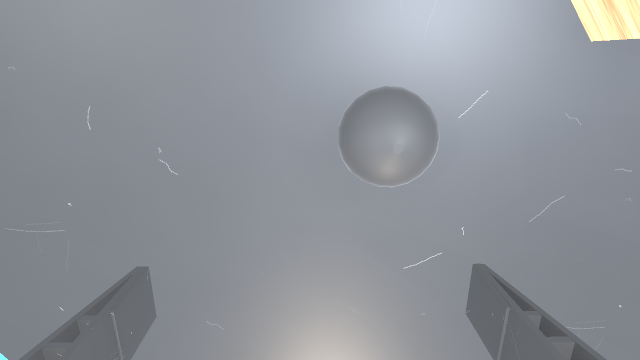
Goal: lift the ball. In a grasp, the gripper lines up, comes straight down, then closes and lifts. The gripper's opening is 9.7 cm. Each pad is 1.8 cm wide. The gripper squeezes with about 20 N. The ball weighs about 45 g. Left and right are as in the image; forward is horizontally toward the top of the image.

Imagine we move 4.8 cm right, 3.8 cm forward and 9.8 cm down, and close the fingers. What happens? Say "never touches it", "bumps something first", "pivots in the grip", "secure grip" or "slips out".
secure grip

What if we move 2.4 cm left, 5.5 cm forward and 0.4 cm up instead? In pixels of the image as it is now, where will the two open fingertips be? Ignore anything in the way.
(18, 114) and (408, 114)

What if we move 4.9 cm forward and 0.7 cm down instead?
(138, 129) and (480, 129)
